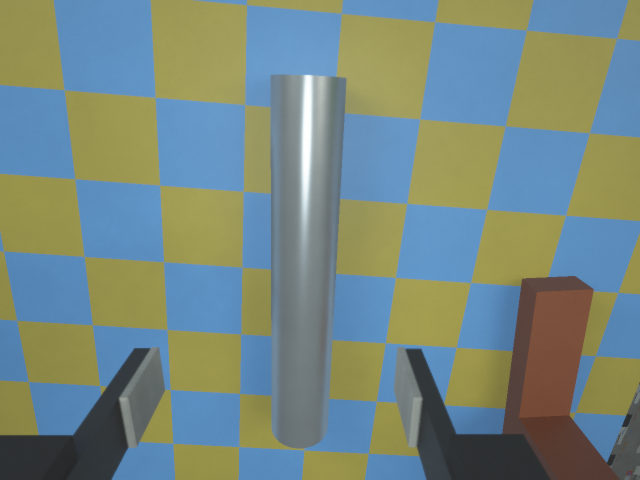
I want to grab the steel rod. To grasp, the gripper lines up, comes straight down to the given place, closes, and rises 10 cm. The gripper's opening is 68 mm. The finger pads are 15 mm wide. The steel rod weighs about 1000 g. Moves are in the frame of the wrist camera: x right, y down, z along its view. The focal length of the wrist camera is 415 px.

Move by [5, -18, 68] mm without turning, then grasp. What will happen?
It slips out of the fingers as they lift.
